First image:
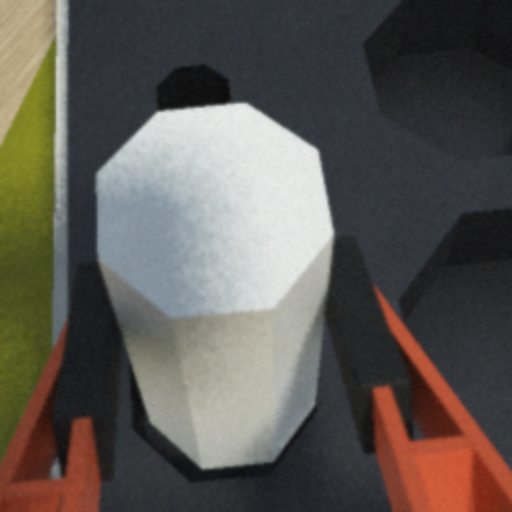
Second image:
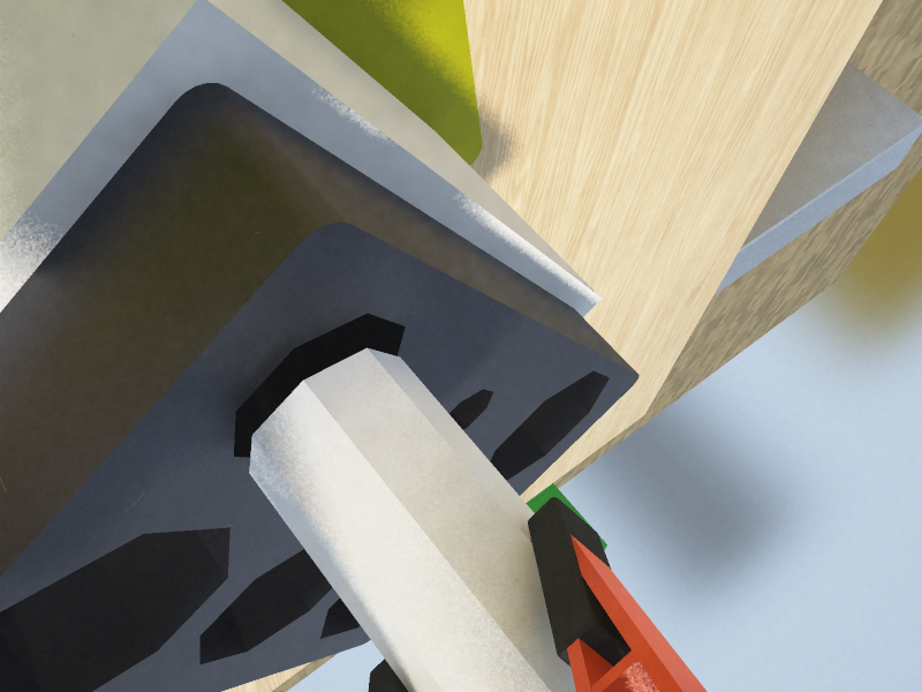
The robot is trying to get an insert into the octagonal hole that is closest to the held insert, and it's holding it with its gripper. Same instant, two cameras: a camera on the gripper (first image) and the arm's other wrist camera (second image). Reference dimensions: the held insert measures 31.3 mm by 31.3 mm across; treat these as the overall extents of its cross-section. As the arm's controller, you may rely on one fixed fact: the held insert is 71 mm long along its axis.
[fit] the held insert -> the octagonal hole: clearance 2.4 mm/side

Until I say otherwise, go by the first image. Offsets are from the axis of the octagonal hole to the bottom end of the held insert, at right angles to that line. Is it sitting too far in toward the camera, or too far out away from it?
Too far in toward the camera

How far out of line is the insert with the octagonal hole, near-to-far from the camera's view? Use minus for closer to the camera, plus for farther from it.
-1.4 mm

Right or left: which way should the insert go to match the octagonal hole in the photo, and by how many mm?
Left, 1.6 mm

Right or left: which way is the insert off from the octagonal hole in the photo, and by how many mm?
Right, 1.6 mm

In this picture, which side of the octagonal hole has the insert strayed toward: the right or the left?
It has strayed toward the right.
